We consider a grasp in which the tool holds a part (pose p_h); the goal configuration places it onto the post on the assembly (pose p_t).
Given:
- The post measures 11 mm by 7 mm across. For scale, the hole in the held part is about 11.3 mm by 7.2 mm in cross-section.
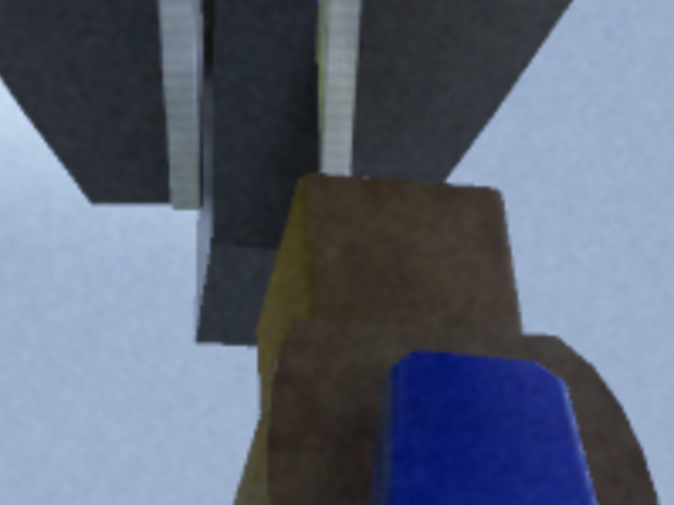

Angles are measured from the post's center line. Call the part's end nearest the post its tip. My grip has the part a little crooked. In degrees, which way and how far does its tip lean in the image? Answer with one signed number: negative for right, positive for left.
2°

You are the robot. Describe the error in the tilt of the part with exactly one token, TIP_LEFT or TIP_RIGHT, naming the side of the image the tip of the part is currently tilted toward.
TIP_LEFT

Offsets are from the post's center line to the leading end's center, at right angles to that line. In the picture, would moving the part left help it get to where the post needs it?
Yes

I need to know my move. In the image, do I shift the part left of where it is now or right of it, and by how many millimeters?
Left of it, 7.3 mm

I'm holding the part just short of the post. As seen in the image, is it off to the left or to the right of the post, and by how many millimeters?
To the right, 7.3 mm

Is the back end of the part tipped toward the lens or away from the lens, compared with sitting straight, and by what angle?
Toward the lens, 2°

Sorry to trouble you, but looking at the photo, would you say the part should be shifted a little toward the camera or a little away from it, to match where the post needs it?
away

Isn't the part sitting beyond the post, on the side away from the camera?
No

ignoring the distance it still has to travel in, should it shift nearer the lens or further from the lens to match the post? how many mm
further from the lens, 8.0 mm

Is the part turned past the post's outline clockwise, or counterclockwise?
clockwise

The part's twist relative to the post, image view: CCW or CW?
CW
